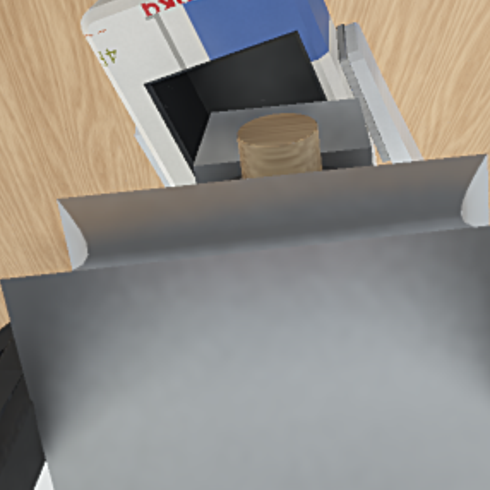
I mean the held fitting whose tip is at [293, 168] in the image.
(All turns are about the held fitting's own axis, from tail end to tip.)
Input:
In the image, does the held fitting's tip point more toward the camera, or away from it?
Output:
away

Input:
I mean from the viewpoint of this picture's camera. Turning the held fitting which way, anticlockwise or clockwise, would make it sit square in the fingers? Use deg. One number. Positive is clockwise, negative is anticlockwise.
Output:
4

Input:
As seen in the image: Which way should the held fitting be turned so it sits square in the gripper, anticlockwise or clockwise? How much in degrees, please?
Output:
clockwise, 4 deg
